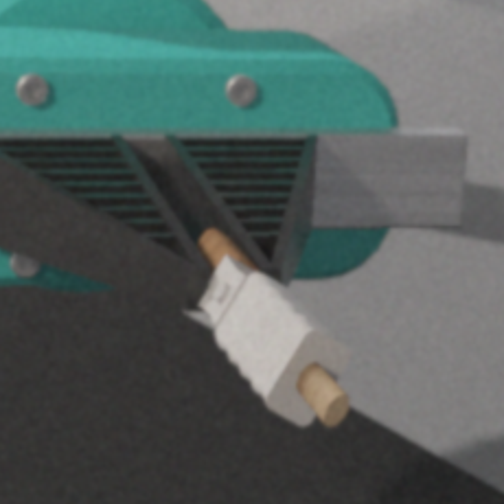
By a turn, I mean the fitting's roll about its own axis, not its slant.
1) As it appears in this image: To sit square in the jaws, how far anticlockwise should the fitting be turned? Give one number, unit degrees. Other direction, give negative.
30

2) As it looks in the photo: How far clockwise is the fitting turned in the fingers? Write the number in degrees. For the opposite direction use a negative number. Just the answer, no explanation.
30

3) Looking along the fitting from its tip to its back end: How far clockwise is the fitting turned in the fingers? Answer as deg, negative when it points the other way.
30

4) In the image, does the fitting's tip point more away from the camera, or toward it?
Toward

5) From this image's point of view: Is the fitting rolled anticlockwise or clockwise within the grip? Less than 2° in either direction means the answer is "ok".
Clockwise
